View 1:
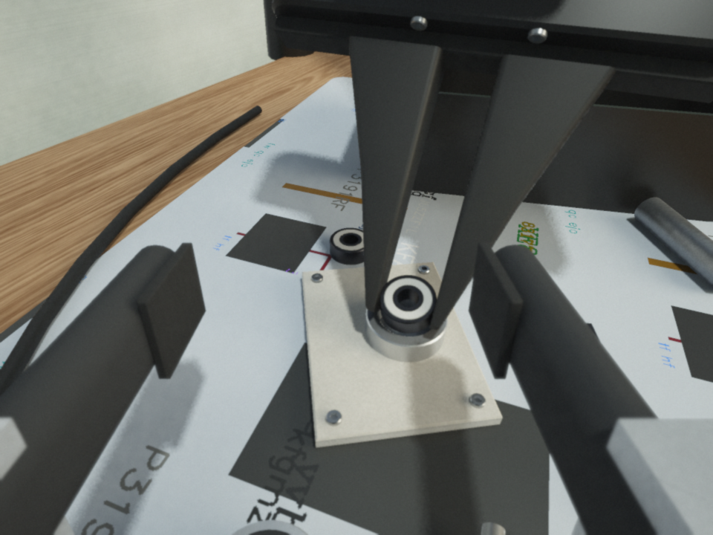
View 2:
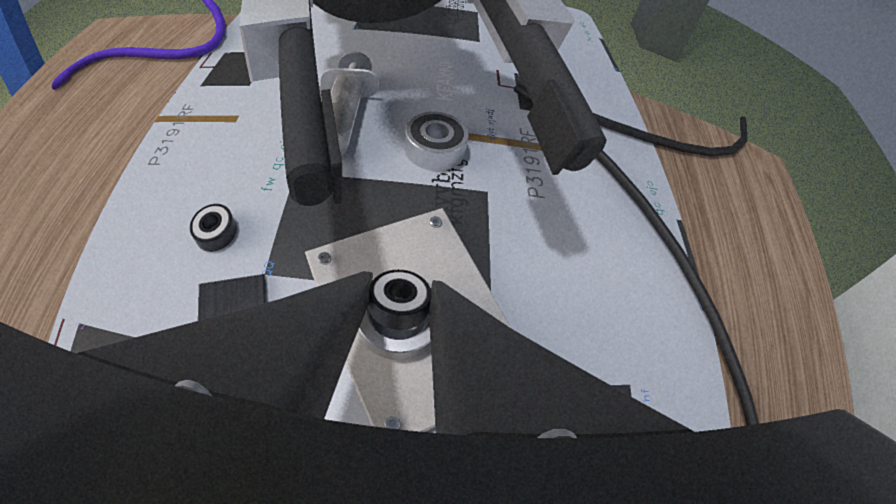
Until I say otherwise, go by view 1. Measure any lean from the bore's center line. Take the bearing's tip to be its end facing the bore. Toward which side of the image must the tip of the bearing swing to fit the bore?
Left

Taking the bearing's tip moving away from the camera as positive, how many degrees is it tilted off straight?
16°

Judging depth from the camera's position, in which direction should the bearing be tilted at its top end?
Away from the camera's position
